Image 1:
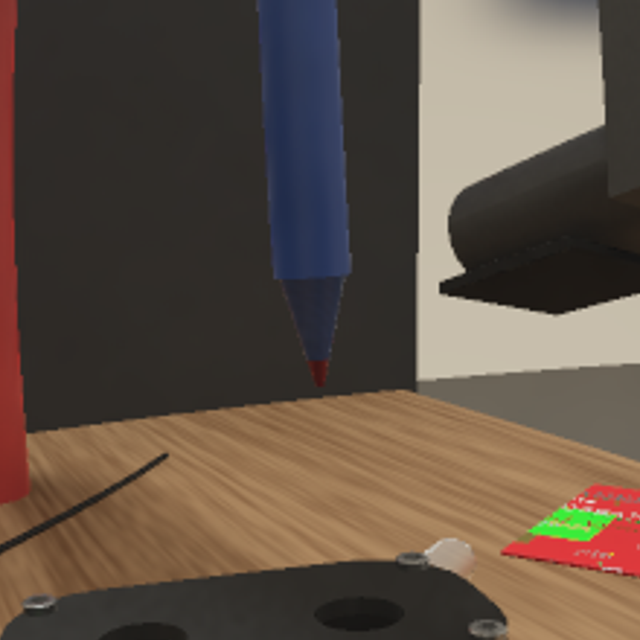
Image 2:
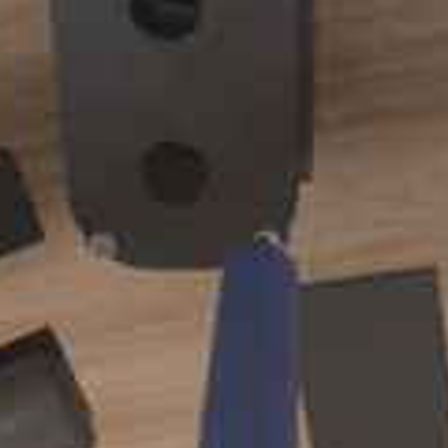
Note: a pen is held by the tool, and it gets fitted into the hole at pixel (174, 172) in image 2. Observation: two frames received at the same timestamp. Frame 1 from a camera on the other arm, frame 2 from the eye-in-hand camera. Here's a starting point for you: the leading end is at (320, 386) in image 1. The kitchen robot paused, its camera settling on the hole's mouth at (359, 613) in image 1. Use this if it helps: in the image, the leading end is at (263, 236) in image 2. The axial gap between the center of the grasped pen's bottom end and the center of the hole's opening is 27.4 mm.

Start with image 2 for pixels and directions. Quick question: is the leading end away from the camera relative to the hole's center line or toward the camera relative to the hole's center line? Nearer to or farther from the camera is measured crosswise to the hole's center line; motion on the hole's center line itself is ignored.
toward
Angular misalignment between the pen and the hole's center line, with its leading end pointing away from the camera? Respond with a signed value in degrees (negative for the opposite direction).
3
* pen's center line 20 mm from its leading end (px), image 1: (310, 241)
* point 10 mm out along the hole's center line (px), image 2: (167, 195)
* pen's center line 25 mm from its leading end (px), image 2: (257, 308)
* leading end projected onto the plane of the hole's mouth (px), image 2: (272, 168)
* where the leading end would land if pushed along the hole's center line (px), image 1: (324, 573)
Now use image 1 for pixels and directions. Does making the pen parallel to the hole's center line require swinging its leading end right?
no
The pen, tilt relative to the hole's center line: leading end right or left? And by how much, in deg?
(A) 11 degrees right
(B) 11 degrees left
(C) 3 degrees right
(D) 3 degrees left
C
